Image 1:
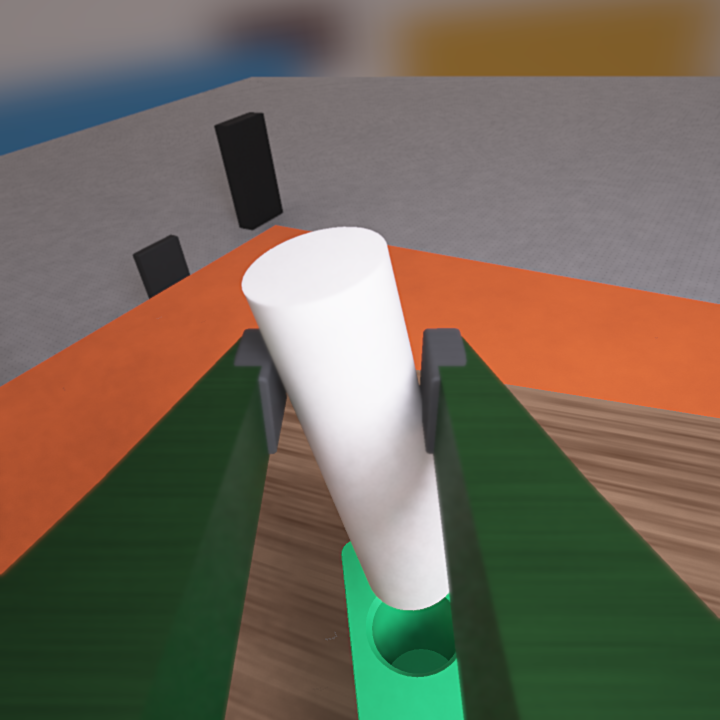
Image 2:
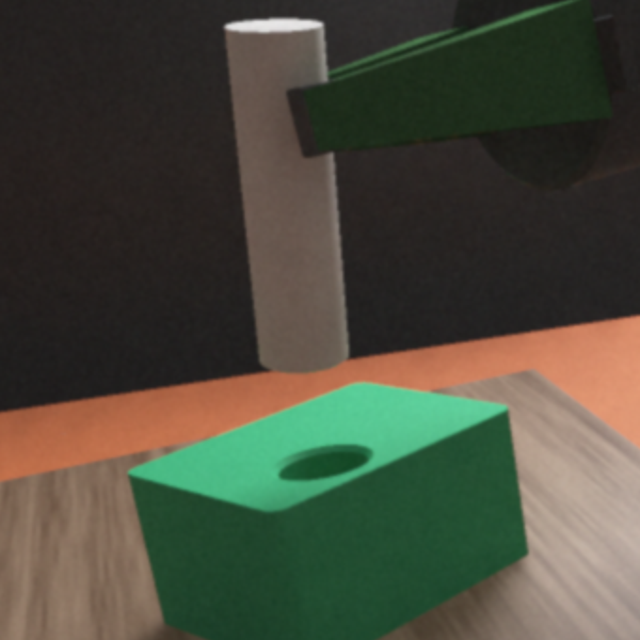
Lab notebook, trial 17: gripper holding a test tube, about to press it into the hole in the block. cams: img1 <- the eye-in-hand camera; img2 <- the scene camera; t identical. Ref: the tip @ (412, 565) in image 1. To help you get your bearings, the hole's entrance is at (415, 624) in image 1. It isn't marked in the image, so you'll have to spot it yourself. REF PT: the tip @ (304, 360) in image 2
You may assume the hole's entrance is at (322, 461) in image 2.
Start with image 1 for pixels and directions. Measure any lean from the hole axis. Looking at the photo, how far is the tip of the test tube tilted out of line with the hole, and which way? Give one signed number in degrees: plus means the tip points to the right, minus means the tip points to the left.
7.3°
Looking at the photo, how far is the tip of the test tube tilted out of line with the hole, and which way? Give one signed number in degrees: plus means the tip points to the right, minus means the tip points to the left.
7.3°
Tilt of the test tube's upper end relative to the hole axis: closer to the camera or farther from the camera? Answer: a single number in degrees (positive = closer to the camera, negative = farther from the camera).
2.0
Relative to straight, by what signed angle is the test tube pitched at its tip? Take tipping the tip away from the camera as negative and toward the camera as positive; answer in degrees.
-2.0°
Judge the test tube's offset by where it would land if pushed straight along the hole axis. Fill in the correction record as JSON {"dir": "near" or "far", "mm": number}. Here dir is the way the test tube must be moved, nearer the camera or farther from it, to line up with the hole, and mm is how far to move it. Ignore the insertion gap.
{"dir": "far", "mm": 1.1}
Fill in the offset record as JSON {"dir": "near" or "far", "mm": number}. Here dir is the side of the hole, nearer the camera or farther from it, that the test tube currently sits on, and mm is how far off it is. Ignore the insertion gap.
{"dir": "near", "mm": 1.1}
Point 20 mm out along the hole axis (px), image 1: (412, 591)
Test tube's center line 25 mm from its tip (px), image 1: (396, 516)
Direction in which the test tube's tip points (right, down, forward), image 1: [0.23, 0.77, 0.60]
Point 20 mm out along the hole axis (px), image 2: (311, 405)
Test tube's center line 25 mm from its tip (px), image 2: (298, 286)
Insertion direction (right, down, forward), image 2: [0.11, 0.93, 0.34]
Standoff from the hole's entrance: 3.53 cm
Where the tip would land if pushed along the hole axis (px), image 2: (324, 460)
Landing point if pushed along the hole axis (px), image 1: (418, 627)
